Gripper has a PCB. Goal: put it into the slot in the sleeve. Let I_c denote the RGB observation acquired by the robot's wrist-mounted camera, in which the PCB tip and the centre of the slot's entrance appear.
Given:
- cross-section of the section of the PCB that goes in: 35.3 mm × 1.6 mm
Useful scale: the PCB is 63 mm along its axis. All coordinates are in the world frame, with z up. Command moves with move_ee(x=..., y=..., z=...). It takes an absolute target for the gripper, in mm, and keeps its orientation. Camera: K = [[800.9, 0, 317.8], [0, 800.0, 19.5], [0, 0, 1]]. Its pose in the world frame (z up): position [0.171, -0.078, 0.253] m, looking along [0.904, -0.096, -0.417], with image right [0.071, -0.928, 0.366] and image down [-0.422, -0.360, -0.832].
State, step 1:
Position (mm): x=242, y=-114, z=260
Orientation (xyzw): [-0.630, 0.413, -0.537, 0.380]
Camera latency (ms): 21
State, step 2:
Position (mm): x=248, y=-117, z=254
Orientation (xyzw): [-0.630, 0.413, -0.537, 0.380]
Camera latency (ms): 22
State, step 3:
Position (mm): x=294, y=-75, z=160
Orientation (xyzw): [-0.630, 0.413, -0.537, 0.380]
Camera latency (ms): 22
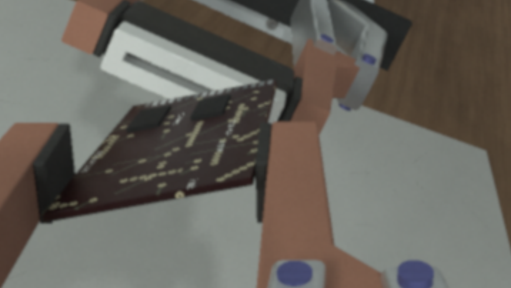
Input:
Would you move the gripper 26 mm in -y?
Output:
move_ee(x=294, y=-101, z=160)

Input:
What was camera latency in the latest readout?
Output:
22 ms
